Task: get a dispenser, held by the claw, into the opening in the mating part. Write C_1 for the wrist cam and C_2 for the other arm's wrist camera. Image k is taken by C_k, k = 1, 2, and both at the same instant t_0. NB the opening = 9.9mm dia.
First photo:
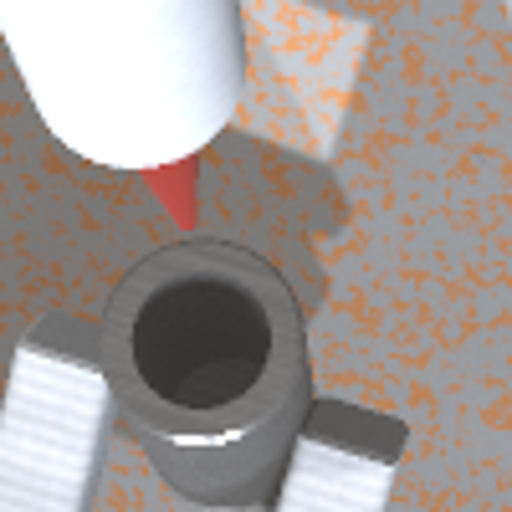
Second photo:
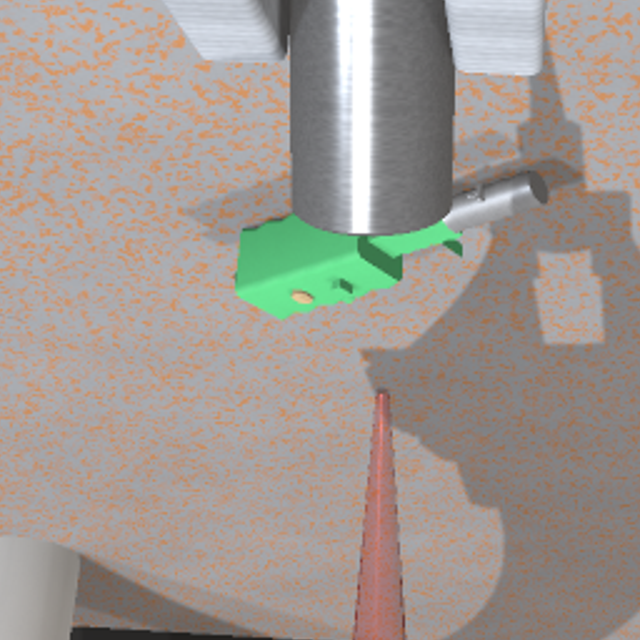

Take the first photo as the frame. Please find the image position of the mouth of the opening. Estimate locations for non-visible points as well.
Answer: (201, 339)

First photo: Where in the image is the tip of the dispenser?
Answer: (187, 221)

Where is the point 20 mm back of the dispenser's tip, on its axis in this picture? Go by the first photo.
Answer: (162, 140)

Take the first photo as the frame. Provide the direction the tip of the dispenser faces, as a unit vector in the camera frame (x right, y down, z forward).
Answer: [0.01, 0.32, 0.95]

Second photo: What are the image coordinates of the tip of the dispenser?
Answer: (382, 390)

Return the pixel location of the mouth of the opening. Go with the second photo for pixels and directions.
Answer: (372, 208)

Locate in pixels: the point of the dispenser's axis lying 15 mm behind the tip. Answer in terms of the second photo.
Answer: (380, 523)

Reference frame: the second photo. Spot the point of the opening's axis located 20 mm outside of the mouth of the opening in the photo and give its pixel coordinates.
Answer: (370, 403)

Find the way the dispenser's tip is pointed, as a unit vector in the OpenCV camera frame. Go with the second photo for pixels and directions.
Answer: [0.04, -0.96, -0.26]

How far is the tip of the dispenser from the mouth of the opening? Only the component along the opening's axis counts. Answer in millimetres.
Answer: 20.5 mm

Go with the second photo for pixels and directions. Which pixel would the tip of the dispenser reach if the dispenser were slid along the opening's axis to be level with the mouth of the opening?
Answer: (385, 195)

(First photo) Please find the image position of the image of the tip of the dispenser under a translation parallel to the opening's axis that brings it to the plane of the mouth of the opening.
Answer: (207, 288)

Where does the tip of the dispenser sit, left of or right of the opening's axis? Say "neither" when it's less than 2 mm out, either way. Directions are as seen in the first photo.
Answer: neither

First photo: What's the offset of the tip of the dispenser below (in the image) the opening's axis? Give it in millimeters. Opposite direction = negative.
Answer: -3.7

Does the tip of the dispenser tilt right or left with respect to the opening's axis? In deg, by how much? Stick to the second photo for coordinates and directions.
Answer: 0°
